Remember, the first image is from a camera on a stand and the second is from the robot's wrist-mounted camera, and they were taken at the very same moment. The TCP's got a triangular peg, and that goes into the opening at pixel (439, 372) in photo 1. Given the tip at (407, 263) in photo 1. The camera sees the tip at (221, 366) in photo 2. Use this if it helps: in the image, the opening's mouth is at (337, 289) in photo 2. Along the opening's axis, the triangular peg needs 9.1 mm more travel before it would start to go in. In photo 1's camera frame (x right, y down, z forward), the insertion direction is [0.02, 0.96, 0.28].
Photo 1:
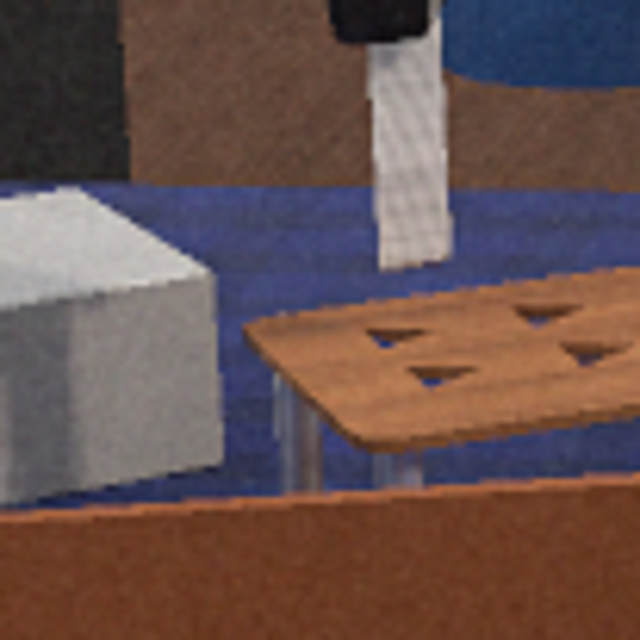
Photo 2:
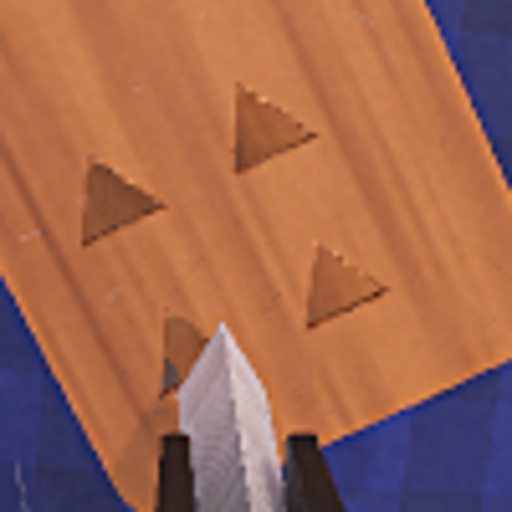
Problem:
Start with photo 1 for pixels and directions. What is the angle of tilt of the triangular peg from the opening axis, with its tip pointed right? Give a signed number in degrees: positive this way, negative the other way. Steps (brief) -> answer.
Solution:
Tip at (407, 263)
20 mm back along its center line: (398, 89)
If it were straight, that would be at (398, 89)
The difference has a component of 0.0 px left
At about 9.07 px/mm, that's 0.0 / 9.07 = 0.0 mm
Its tail end leans asin(0.0 / 20) = 0° that way
=> 0
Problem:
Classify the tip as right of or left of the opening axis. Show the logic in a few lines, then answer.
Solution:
Tip at (407, 263), opening at (439, 372)
Gap along the axis ≈ 9.1 mm
Pushed straight in, it lands at (411, 340)
Its miss has a component of 26.5 px left
Scale that way ≈ 9.03 px/mm
Offset = 26.5 / 9.03 = 2.9 mm
=> Left
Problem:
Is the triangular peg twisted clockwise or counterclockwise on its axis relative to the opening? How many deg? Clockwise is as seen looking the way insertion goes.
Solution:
Clockwise, 26 degrees
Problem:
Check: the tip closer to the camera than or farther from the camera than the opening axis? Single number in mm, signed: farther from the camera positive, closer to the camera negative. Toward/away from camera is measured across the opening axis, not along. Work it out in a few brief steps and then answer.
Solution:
Photo 1: tip at (407, 263), opening at (439, 372)
Photo 2: tip at (221, 366), opening at (337, 289)
Let g be the gap along the axis, d the offset away from photo 1's camera, and s the offset to the right in photo 1
s ≈ -2.9 mm
In photo 1 it looks 12.5 mm out along the axis: 0.95 g + 0.3 d = 12.5
In photo 2 it looks -13.0 mm across the axis (right is positive): -0.98 d + 0.2 s = -13.0
Solving: g = 9.2 mm, d = 12.7 mm
=> 12.7
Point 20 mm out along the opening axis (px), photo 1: (431, 197)
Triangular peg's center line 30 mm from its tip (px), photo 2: (239, 494)
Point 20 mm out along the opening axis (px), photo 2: (361, 357)
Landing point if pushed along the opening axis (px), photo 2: (217, 335)
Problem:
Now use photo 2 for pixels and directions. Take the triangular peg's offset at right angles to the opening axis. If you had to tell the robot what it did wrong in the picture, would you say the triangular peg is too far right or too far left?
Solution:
I'd say it's too far left.
